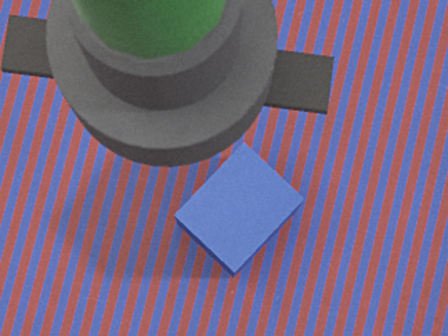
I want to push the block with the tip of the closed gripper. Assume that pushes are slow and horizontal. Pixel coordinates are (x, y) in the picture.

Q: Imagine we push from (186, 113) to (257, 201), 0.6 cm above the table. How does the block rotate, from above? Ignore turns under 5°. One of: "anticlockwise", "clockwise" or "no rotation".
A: clockwise
